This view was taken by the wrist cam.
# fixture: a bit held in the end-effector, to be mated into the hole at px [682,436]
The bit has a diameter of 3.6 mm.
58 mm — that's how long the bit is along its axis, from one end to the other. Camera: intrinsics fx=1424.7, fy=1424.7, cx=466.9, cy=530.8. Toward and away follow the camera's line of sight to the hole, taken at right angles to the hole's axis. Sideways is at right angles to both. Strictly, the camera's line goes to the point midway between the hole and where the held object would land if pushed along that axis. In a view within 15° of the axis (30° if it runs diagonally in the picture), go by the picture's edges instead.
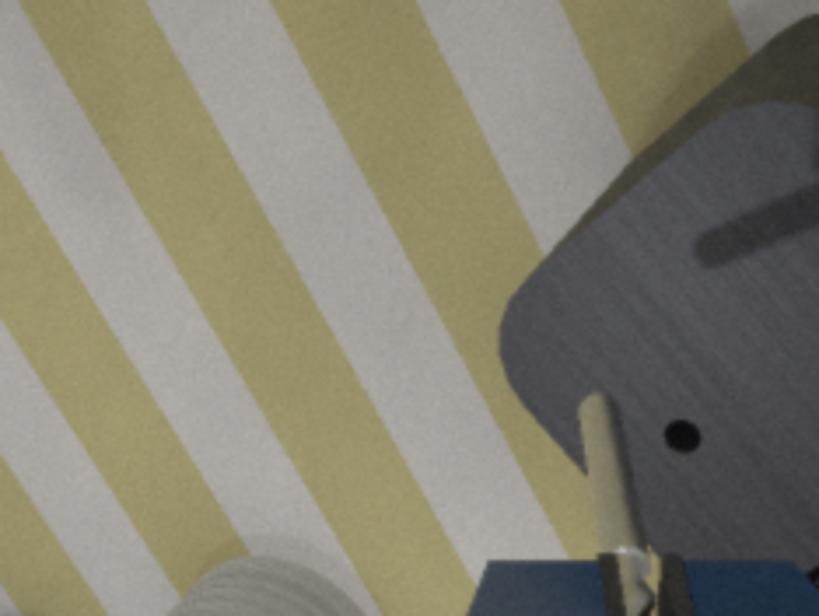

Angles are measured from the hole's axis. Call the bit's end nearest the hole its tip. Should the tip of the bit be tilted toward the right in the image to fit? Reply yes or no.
yes
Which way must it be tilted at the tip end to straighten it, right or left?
right
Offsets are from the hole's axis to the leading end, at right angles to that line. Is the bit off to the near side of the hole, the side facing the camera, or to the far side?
near
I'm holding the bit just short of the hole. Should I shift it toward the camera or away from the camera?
I should shift it away from the camera.
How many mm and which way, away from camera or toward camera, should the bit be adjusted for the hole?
10.6 mm away from the camera.
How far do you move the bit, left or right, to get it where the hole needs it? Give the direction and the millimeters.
8.3 mm right
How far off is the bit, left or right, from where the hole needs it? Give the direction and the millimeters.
8.3 mm left
